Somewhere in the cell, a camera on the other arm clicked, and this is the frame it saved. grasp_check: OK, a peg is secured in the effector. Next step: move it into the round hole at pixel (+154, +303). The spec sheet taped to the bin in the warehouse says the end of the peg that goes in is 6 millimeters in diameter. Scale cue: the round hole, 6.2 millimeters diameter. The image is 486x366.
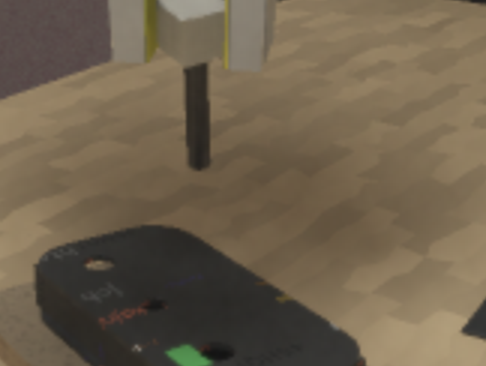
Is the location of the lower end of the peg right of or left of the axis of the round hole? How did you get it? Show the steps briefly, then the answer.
Tip at (199, 165), round hole at (154, 303)
Gap along the axis ≈ 29.2 mm
Pushed straight in, it lands at (197, 267)
Its miss has a component of 43.2 px right
Scale that way ≈ 3.84 px/mm
Offset = 43.2 / 3.84 = 11.3 mm
Answer: right
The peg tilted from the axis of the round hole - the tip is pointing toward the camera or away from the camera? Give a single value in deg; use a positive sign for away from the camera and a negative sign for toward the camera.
+11
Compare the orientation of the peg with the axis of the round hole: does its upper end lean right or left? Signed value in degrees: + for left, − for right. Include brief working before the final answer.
Tip at (199, 165)
30 mm back along its center line: (195, 59)
If it were straight, that would be at (201, 50)
The difference has a component of 5.7 px left
At about 4.13 px/mm, that's 5.7 / 4.13 = 1.4 mm
Its upper end leans asin(1.4 / 30) = 3° that way, so its tip points right
Answer: +3
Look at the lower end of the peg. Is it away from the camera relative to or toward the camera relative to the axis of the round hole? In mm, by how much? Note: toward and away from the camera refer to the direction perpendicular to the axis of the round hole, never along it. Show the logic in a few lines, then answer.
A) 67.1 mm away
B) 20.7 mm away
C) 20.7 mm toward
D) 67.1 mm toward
Tip at (199, 165), round hole at (154, 303)
Gap along the axis ≈ 29.2 mm
Pushed straight in, it lands at (197, 267)
Its miss has a component of 36.3 px away from the camera
Scale that way ≈ 1.75 px/mm
Offset = 36.3 / 1.75 = 20.7 mm
Answer: B
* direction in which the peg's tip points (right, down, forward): [0.03, 0.77, 0.63]
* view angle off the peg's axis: 58°
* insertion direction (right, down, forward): [-0.01, 0.88, 0.48]
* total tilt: 11°
